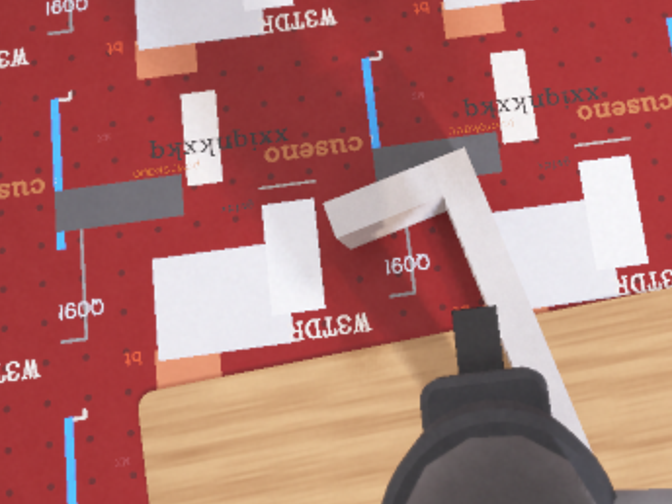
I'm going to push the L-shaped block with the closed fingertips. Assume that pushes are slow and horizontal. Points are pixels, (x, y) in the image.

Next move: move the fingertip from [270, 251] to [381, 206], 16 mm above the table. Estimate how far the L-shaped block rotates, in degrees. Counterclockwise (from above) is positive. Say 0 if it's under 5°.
-13
